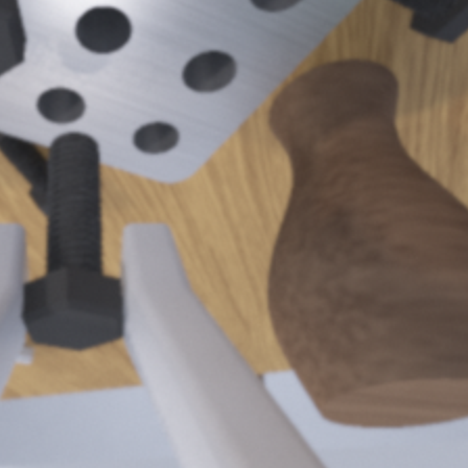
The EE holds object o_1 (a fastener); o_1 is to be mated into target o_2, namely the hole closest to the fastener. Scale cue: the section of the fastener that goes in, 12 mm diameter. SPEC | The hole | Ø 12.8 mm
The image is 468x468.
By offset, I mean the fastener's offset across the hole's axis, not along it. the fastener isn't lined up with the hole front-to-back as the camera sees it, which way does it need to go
back, away from the camera
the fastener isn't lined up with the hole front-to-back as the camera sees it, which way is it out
forward, toward the camera
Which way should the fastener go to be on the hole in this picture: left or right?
left
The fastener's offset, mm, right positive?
3.8 mm
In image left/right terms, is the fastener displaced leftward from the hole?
No
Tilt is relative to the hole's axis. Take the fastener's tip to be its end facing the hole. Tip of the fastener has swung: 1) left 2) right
1
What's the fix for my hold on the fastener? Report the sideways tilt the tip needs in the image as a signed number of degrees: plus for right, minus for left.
1.9°
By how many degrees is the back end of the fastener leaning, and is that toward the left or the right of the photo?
1.9°, toward the right.
